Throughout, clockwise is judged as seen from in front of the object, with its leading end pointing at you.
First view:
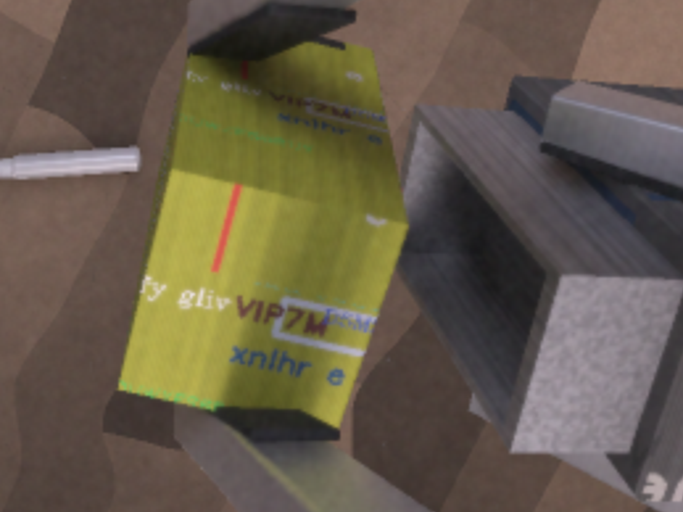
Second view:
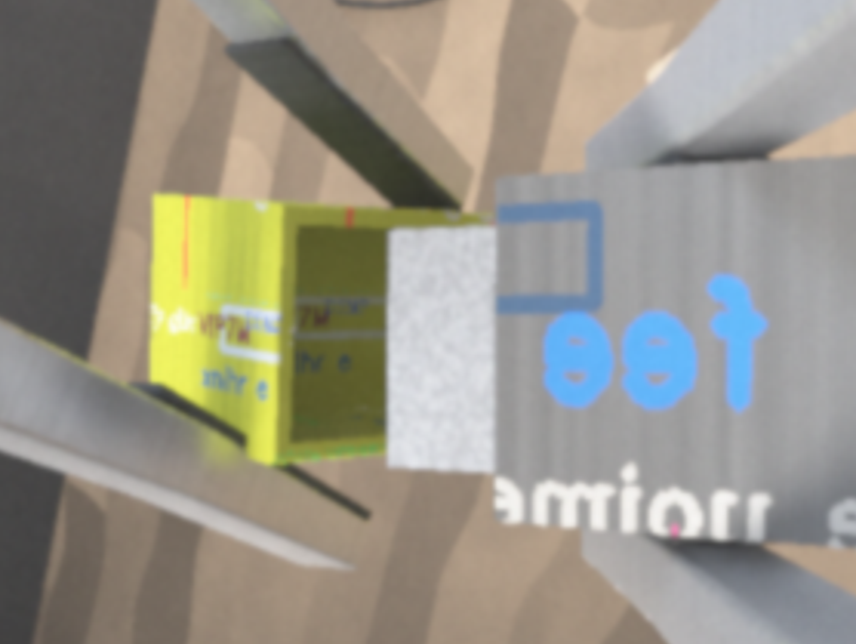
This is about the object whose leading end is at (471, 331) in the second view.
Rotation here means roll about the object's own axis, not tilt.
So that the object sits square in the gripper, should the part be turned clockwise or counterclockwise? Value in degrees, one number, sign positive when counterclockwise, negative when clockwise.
-27
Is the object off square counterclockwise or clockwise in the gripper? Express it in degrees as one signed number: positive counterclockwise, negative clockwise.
+27
